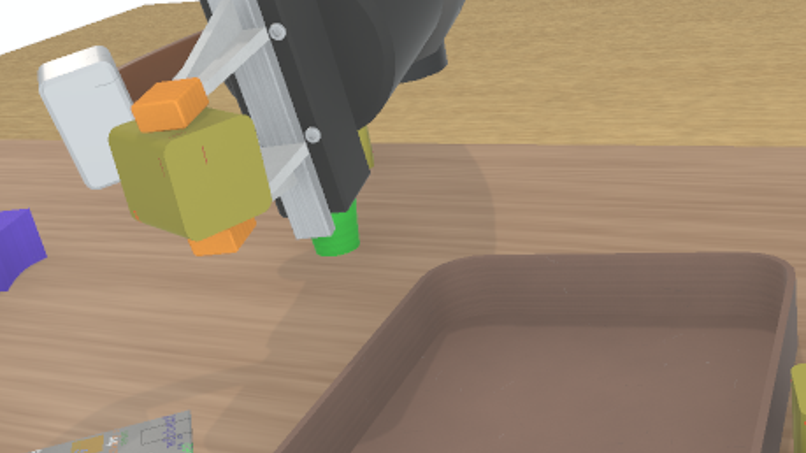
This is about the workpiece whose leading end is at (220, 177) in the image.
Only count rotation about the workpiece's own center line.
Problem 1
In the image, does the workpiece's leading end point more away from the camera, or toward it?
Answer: toward
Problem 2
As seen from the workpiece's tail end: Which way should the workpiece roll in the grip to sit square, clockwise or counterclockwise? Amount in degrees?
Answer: clockwise, 8°
